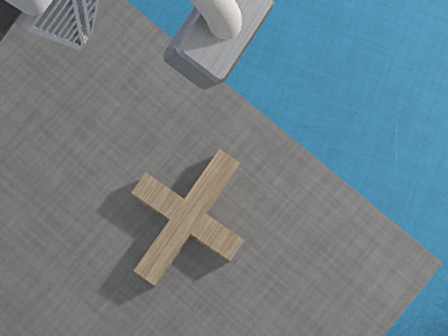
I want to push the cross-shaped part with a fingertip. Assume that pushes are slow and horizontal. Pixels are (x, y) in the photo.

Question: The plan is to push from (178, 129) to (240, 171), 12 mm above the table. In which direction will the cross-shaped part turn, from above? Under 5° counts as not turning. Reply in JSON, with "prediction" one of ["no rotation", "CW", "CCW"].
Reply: {"prediction": "CW"}
